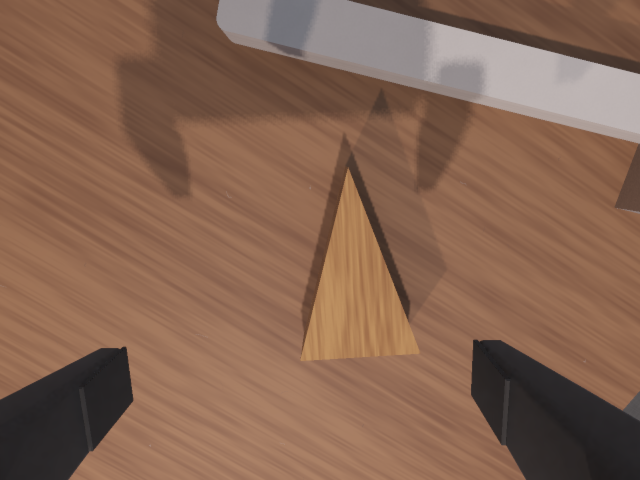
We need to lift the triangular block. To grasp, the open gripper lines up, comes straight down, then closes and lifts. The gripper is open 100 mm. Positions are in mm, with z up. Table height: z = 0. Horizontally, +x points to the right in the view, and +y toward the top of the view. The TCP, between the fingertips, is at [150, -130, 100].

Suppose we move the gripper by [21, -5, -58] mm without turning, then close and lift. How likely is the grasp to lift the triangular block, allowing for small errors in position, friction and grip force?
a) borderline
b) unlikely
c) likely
b

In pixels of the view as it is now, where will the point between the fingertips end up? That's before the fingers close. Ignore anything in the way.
[356, 314]

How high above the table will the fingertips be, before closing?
42 mm

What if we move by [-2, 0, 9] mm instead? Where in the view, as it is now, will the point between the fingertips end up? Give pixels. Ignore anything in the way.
[288, 386]

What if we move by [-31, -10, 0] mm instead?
[197, 401]
